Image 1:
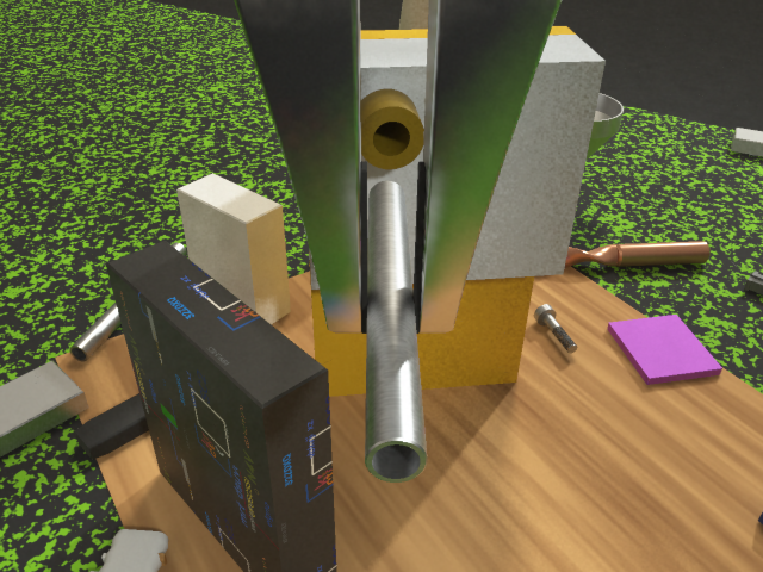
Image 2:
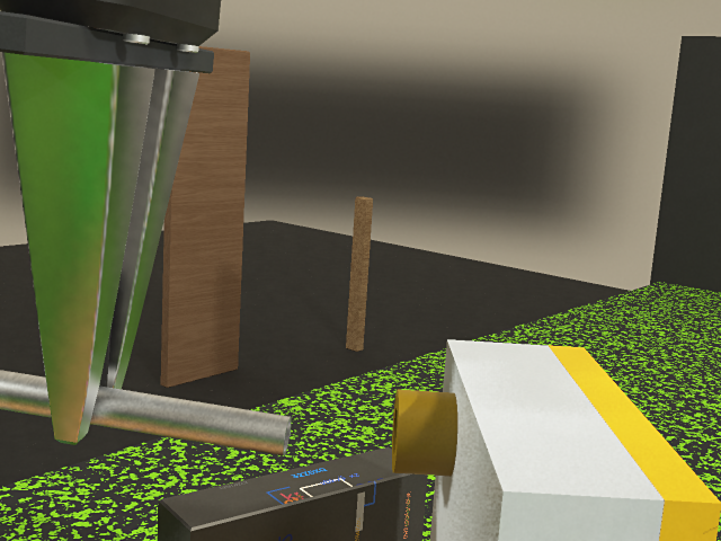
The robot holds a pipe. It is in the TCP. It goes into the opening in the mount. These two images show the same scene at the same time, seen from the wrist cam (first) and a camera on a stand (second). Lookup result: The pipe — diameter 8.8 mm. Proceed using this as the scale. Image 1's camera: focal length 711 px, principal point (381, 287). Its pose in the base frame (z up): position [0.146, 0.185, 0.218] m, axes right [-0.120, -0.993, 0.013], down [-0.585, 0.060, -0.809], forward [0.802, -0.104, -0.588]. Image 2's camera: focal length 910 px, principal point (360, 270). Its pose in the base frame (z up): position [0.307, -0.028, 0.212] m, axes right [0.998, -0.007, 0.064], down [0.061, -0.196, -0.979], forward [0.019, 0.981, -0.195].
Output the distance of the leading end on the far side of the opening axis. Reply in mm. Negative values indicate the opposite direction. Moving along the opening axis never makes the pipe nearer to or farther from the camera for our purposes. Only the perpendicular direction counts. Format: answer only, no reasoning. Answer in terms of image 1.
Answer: 3.1
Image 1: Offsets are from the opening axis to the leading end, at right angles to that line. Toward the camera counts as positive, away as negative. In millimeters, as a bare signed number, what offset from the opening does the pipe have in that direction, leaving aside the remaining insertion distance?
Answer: -3.1
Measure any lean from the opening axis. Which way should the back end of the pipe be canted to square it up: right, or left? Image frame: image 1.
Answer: It should be canted right.
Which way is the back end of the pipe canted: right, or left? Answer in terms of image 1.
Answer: It's canted left.
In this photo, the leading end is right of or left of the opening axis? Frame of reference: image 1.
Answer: left
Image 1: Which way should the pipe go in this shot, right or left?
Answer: It should go right.
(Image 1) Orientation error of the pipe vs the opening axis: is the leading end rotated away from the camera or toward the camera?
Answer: away
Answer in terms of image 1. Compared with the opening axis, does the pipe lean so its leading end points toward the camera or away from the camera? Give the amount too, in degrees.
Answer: away, 5.3°
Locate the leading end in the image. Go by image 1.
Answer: (386, 197)
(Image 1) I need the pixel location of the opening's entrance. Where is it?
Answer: (391, 138)
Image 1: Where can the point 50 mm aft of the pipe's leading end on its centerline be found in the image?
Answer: (390, 314)
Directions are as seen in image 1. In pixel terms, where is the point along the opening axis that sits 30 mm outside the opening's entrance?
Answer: (408, 192)
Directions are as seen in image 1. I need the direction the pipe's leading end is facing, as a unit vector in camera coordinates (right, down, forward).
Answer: [-0.01, -0.53, 0.84]
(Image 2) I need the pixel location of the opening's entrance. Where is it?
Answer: (395, 430)
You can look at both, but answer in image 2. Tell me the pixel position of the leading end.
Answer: (287, 436)
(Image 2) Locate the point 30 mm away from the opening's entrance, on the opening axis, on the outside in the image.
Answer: (258, 422)
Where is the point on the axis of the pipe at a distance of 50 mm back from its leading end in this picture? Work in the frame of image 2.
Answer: (72, 401)
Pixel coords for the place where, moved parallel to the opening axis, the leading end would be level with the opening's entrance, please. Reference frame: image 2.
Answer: (392, 442)
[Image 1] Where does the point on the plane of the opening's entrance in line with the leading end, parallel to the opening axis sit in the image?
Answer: (375, 154)
